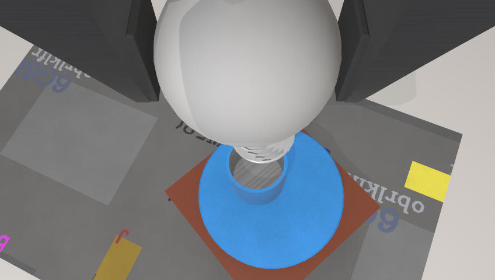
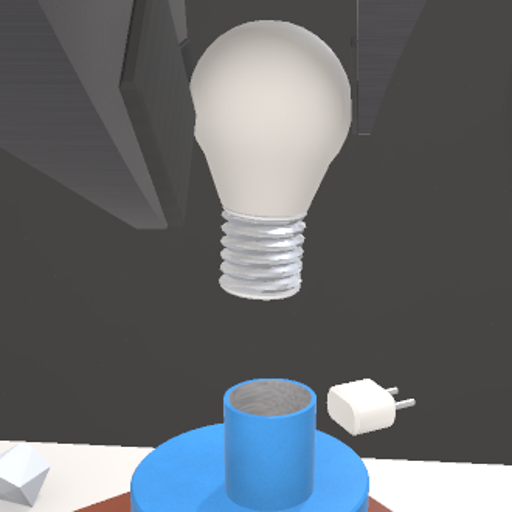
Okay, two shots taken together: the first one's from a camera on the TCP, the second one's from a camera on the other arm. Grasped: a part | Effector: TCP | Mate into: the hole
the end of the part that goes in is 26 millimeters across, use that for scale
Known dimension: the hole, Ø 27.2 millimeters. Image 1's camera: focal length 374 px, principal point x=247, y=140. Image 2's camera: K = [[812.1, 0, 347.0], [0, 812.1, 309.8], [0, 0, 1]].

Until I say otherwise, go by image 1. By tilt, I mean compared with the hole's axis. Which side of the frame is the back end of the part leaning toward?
Left

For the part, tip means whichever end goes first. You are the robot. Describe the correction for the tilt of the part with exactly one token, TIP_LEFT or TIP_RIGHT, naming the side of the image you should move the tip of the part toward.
TIP_LEFT

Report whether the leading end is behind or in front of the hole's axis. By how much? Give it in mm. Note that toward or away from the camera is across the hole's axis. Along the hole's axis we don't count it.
Behind, 0.1 mm
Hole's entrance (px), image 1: x=256, y=162
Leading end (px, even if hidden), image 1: x=262, y=133
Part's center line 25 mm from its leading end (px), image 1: x=257, y=106
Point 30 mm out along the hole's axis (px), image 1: x=254, y=141
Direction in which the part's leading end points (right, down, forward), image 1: [0.11, 0.35, 0.93]
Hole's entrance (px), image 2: x=270, y=397
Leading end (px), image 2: x=260, y=286
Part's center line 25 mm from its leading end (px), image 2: x=264, y=208
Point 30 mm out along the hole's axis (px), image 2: x=270, y=311
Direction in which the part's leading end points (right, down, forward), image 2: [-0.09, 0.93, 0.34]
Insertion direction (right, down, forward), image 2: [-0.04, 0.94, 0.33]
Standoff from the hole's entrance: 38.1 mm
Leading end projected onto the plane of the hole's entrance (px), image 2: x=260, y=397
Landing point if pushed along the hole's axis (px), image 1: x=263, y=161
